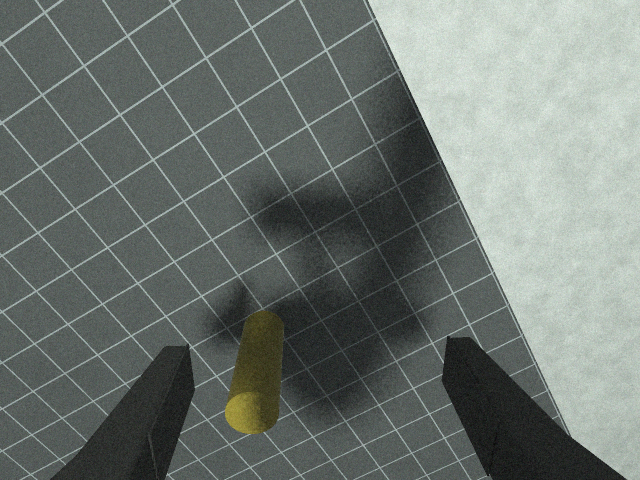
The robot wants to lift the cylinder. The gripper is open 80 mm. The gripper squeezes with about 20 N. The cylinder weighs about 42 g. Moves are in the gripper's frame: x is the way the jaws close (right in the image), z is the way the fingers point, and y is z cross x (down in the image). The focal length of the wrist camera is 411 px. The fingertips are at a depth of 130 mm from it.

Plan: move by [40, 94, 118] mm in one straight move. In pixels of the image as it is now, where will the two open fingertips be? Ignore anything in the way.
[311, 367] and [430, 363]

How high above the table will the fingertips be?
19 mm

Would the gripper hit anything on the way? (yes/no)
yes

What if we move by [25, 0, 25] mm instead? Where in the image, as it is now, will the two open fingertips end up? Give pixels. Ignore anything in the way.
[275, 321] and [486, 315]

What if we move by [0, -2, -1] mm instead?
[190, 365] and [446, 357]
